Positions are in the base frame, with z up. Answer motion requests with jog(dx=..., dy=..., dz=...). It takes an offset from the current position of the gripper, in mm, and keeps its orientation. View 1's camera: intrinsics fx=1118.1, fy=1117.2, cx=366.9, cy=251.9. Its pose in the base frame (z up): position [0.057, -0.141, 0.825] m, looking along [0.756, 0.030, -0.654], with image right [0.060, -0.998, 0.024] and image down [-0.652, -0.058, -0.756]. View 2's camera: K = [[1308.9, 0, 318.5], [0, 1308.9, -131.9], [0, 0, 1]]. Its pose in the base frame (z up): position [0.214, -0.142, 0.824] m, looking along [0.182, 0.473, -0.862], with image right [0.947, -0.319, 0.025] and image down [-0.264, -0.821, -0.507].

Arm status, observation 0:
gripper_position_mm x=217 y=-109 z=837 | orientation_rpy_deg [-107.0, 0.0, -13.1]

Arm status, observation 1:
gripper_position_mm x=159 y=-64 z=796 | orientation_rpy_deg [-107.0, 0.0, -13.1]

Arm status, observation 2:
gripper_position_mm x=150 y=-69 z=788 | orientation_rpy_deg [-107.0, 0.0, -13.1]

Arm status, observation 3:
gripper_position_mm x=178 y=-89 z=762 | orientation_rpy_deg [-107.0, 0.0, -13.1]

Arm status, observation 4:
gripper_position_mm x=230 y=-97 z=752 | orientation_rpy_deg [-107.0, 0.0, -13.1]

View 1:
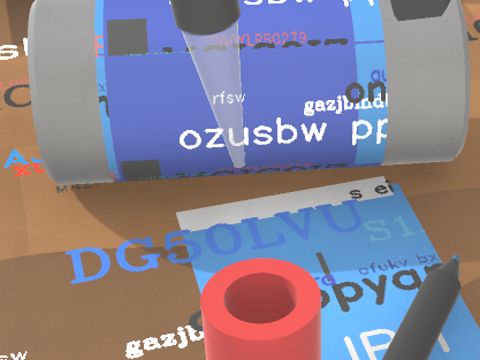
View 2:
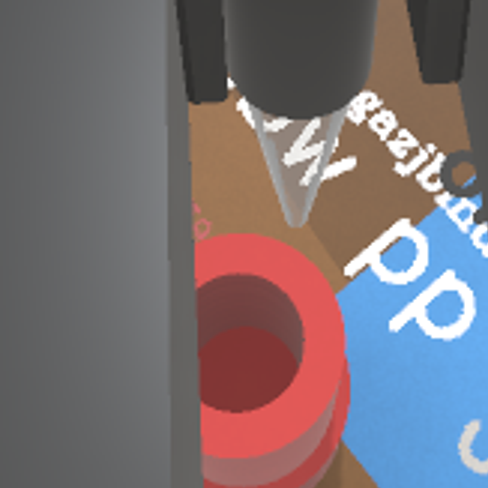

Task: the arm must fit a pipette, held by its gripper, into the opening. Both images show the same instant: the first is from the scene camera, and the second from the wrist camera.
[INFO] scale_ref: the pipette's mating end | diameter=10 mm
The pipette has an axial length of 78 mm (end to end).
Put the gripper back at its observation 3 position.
jog(dx=-52, dy=8, dz=10)

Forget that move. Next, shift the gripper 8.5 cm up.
jog(dx=0, dy=0, dz=85)

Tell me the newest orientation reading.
[-107.0, 0.0, -13.1]
